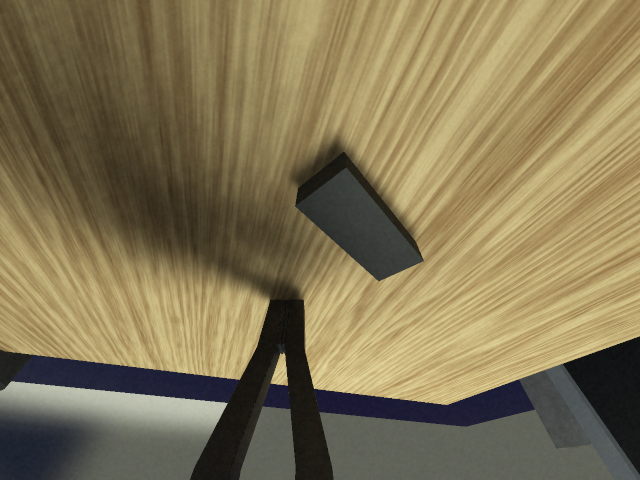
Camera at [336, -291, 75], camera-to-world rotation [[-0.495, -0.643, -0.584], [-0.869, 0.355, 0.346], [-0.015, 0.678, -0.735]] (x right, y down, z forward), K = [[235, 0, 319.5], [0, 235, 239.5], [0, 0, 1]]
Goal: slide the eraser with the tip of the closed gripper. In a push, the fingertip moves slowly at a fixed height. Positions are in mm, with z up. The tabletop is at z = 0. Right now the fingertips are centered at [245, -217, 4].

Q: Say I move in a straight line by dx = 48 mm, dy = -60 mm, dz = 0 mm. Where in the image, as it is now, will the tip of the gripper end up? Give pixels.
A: [350, 193]

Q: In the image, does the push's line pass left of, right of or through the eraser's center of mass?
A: Left of it

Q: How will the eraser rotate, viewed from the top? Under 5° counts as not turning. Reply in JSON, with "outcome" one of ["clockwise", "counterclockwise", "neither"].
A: {"outcome": "clockwise"}
